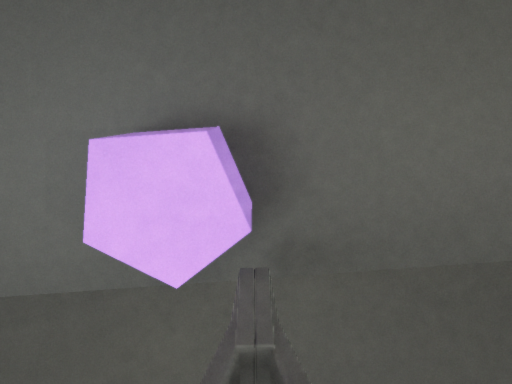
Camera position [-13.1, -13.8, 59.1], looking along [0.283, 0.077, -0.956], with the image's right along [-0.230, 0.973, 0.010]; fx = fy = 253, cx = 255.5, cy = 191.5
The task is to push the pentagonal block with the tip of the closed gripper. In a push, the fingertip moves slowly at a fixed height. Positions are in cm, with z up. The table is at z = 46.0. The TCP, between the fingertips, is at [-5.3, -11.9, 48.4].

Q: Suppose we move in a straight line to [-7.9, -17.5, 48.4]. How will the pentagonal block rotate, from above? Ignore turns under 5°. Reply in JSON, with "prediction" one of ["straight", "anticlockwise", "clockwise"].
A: {"prediction": "clockwise"}
